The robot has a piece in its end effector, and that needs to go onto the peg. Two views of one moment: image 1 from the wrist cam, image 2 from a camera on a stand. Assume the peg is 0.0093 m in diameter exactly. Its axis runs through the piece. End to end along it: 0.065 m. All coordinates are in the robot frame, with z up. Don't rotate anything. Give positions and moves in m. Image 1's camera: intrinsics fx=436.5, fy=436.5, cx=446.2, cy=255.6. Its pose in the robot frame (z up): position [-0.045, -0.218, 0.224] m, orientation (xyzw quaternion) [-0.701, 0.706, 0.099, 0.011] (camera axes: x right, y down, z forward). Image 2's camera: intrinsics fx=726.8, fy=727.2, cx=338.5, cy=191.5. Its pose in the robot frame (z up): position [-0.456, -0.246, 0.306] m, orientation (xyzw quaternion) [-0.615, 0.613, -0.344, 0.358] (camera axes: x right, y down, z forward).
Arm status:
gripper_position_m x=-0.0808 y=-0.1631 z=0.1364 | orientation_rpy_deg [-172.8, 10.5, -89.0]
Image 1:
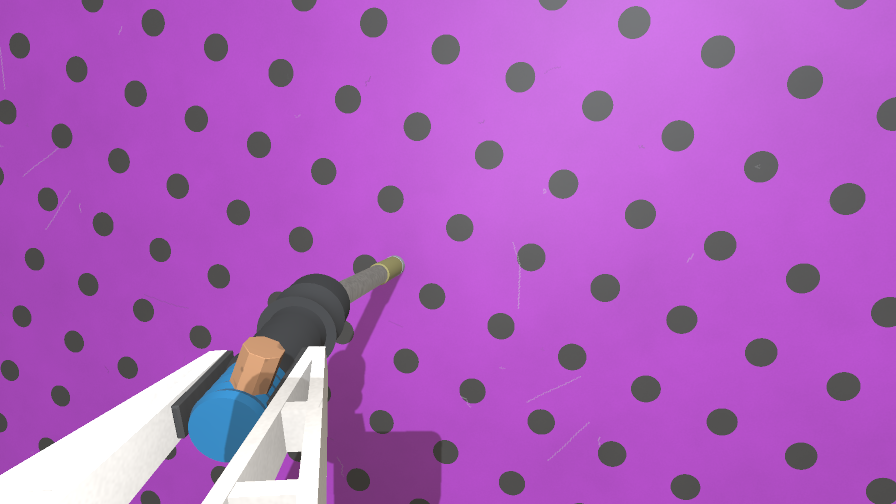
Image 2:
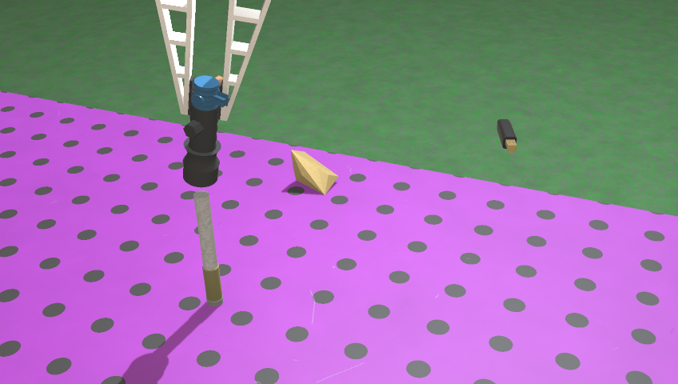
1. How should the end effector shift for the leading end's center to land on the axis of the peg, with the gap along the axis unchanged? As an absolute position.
x=-0.0820 y=-0.1625 z=0.1364
